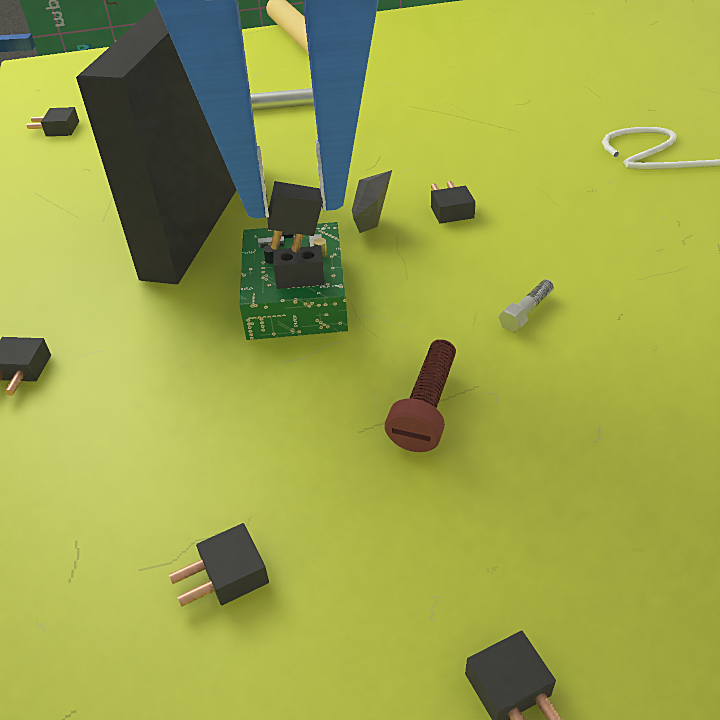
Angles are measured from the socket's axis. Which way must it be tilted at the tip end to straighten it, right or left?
right

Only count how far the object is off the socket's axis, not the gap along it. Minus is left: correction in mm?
4.3 mm

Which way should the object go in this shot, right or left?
It should go right.

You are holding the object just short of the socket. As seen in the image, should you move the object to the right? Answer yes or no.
Yes
